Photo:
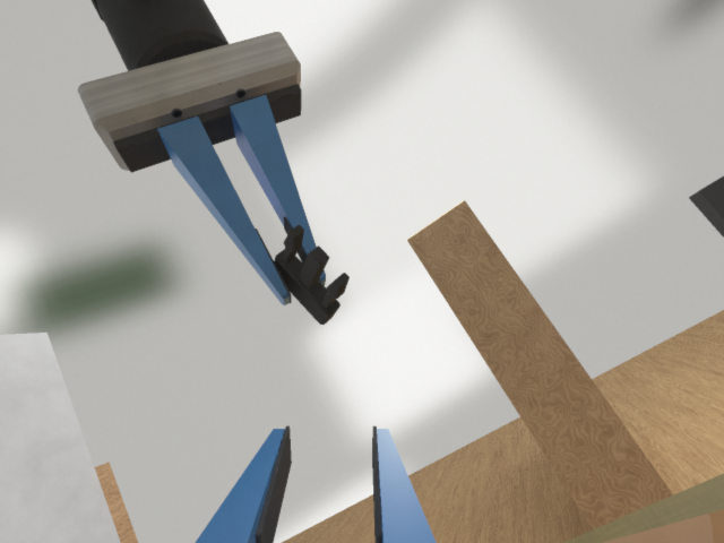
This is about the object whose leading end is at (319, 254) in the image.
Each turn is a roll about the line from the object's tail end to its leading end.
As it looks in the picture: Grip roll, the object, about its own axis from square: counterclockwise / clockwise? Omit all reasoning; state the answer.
counterclockwise
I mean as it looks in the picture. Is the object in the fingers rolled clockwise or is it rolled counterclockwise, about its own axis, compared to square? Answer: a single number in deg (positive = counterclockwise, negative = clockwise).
15
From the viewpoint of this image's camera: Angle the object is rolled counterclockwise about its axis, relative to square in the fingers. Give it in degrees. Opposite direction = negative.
15
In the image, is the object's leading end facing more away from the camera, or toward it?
toward
